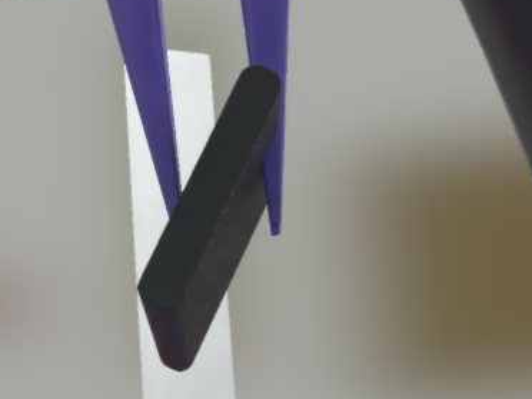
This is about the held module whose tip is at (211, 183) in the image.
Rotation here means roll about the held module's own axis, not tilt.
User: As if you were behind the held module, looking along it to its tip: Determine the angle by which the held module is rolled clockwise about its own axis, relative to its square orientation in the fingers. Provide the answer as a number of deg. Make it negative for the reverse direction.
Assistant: -31
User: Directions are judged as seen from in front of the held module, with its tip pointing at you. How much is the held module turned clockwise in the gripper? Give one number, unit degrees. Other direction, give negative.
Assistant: 31
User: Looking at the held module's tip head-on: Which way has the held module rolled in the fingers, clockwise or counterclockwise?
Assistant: Clockwise
